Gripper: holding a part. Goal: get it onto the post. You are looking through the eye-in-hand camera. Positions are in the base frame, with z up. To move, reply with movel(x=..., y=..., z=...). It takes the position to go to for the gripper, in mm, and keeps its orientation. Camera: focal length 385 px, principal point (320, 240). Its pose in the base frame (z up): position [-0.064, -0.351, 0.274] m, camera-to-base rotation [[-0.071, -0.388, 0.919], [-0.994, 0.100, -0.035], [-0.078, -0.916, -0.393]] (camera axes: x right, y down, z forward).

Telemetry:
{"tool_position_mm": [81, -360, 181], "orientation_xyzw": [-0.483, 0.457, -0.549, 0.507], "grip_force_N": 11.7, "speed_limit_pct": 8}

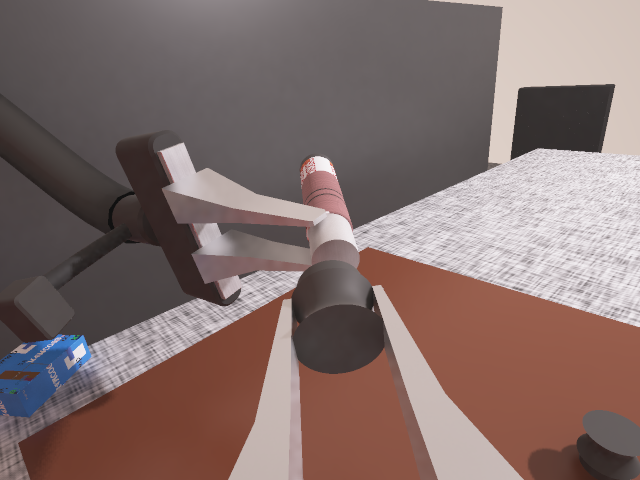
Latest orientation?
[-0.483, 0.457, -0.549, 0.507]
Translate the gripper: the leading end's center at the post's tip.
movel(x=105, y=-365, z=182)
